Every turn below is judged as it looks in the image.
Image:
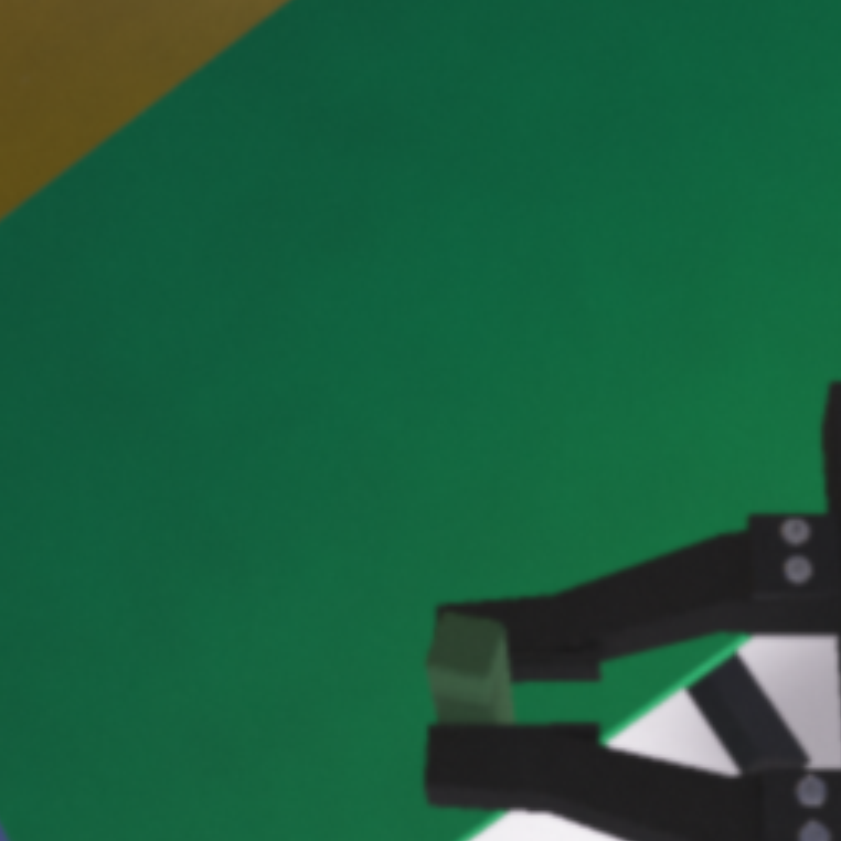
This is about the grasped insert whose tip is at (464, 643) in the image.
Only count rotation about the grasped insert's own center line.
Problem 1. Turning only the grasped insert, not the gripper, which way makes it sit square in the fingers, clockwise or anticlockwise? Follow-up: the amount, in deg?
anticlockwise, 12.9°
